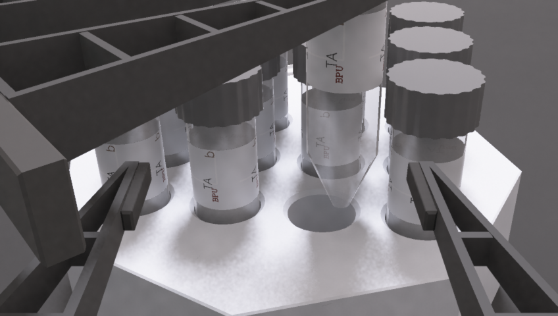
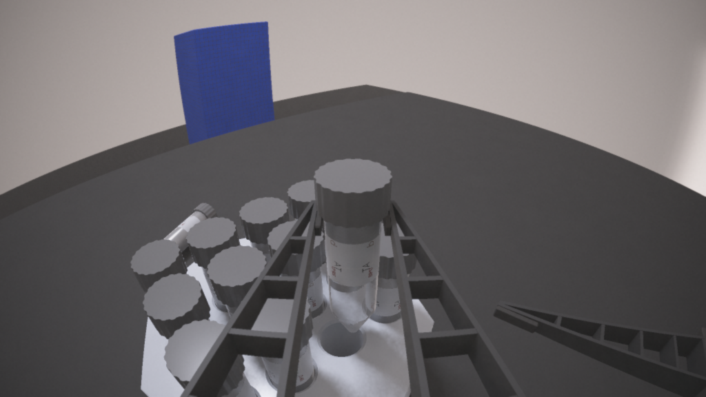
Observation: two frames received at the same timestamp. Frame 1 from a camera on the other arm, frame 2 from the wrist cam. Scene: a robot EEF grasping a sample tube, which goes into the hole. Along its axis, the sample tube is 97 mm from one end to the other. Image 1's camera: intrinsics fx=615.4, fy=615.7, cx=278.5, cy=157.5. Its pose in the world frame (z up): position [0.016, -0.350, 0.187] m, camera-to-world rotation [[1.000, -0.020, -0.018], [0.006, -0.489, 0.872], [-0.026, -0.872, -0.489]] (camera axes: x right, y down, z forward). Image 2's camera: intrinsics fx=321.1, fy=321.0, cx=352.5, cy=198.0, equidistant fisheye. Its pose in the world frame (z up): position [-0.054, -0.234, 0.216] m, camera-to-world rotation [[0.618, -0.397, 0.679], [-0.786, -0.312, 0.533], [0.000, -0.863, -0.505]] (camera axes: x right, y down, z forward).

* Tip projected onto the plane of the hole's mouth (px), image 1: (340, 213)
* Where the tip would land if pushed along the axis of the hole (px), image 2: (352, 332)
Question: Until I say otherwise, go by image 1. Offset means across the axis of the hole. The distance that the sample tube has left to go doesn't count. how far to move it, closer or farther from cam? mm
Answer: farther, 2.4 mm
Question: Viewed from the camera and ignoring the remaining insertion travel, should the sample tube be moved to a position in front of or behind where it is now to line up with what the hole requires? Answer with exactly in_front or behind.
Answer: behind
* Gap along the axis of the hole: 4.3 mm
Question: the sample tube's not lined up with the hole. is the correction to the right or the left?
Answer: to the left
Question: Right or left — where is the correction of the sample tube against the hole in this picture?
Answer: Left
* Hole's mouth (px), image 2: (341, 337)
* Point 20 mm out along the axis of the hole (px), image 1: (322, 161)
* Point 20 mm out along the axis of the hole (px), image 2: (340, 316)
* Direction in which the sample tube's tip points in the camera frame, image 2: [0.00, 0.86, 0.50]
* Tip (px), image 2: (352, 328)
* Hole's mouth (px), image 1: (321, 209)
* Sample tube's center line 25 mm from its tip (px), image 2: (352, 300)
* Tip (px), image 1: (340, 203)
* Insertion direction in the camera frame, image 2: [0.00, 0.86, 0.50]
